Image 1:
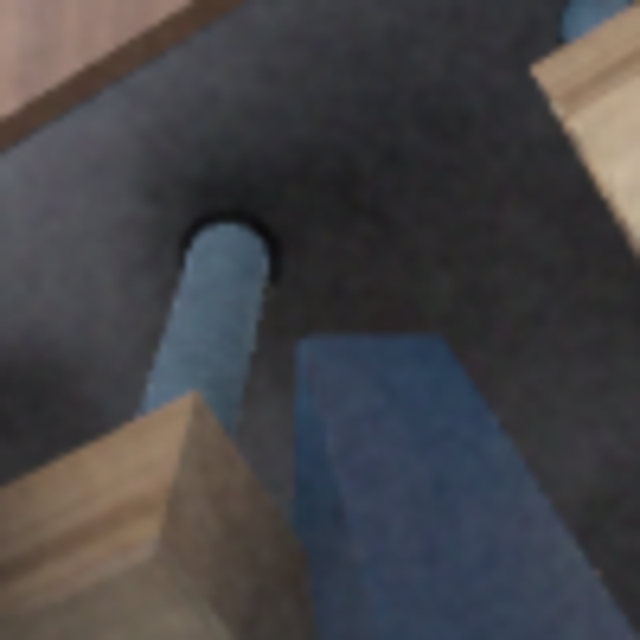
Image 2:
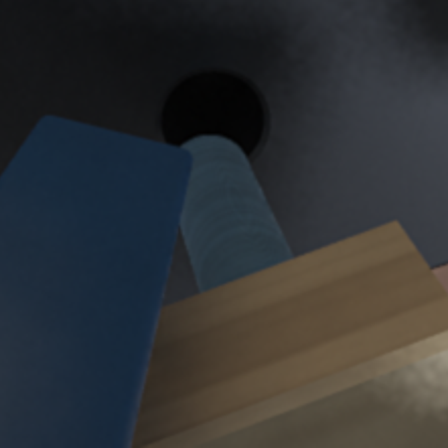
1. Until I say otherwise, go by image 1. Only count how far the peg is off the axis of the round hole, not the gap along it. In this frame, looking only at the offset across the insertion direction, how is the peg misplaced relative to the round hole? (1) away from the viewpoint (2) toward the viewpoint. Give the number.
2
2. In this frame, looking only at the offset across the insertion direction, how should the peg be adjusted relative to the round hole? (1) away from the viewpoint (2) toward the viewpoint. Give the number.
1
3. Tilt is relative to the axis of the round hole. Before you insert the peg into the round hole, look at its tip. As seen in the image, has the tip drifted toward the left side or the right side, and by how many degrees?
The right side, 3.3 degrees
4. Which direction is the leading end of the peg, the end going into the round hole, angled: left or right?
right
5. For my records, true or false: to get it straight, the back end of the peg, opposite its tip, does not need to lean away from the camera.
True
